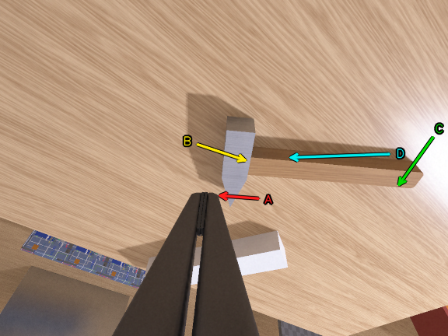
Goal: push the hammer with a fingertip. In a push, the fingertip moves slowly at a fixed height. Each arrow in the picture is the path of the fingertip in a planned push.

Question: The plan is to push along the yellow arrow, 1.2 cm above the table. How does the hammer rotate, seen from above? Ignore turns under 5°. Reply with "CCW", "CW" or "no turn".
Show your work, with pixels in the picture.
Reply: The push goes from [197, 144] to [244, 160].
In the picture, it goes mostly right.
The center of mass is at [247, 159].
The push's line passes through the center of mass.
Pushing right, through the center of mass, slides it with almost no turn.
Answer: no turn
